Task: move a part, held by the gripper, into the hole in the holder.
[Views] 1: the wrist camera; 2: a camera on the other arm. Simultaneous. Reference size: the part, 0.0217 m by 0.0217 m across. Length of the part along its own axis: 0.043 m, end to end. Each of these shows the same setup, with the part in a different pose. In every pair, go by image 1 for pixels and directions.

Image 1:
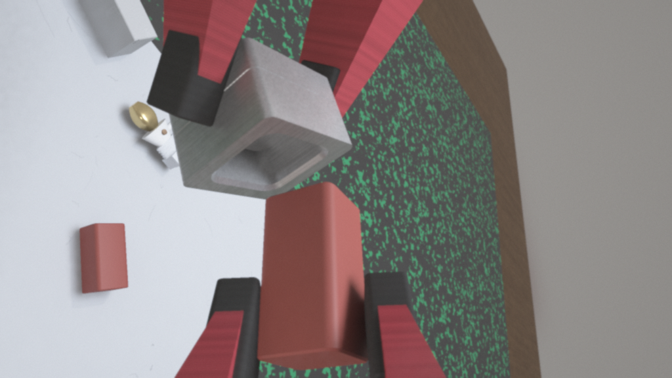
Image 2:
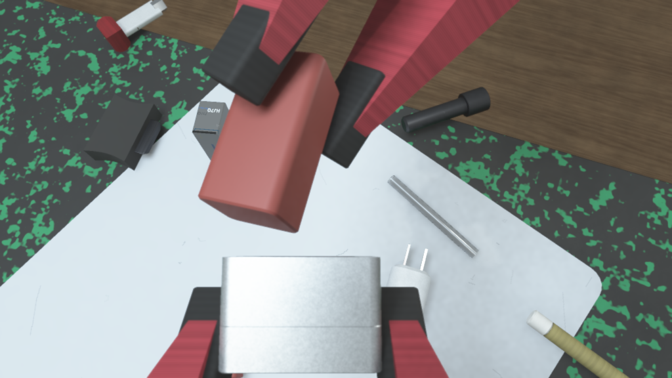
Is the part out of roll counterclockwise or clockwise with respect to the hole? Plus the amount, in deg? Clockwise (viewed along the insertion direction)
14° clockwise
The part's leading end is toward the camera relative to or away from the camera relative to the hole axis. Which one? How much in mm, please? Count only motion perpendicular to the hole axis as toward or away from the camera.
12.1 mm away
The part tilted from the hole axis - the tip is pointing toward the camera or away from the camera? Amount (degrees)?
8° away
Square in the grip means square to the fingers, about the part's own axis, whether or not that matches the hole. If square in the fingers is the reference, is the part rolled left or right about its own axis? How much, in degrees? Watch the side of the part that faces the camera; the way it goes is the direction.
24° left
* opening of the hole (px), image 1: (271, 165)

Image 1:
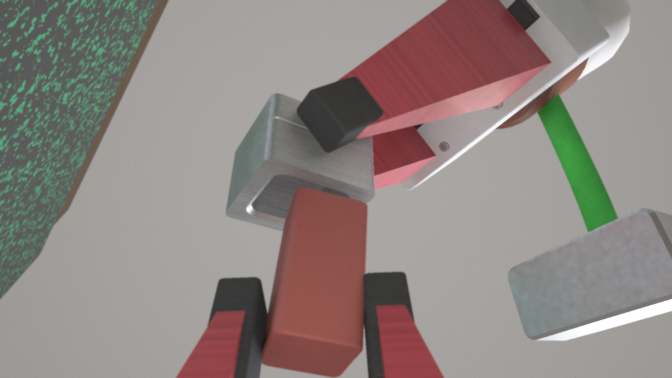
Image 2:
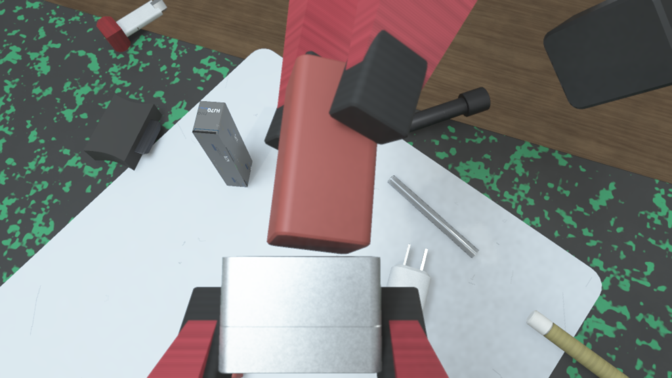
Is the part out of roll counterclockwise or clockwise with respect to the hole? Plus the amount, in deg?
14° counterclockwise
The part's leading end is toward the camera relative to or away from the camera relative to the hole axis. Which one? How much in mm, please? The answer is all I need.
0.9 mm away
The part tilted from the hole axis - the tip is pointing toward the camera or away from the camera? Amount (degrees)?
8° away
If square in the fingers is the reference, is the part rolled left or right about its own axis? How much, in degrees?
18° right
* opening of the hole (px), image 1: (297, 205)

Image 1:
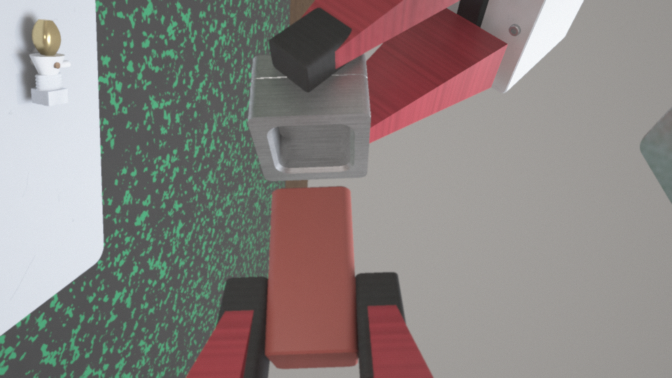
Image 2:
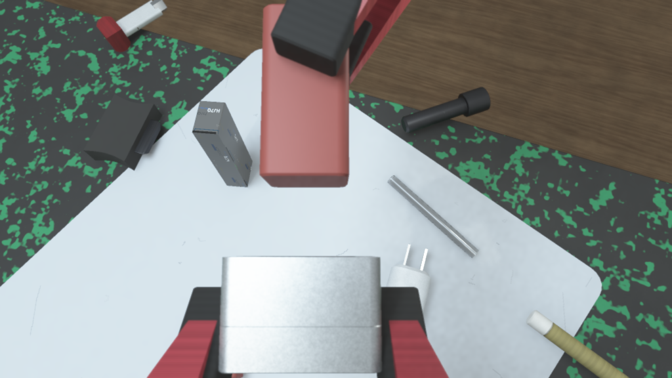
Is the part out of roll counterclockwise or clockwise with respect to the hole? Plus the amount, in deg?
0°
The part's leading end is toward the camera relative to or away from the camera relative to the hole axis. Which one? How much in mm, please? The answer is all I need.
0.0 mm
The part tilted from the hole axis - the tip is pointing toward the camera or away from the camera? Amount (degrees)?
0°
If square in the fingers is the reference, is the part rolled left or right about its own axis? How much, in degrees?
0°
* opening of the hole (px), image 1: (312, 150)

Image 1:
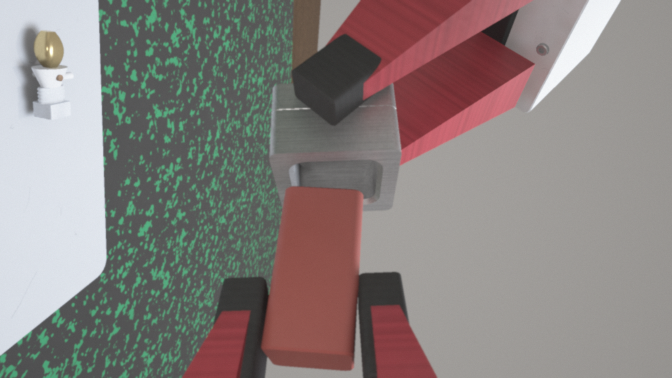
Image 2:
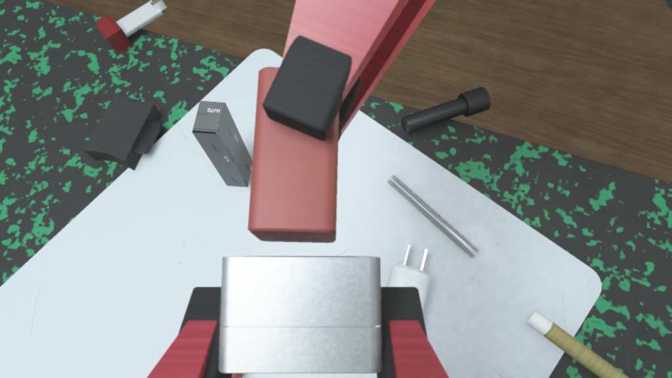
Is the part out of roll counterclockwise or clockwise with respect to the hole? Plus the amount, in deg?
0°
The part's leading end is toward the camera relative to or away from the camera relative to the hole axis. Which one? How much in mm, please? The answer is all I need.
3.3 mm away
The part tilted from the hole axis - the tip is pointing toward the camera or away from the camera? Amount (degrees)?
1° away
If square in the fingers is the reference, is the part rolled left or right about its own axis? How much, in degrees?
0°
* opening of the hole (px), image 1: (336, 185)
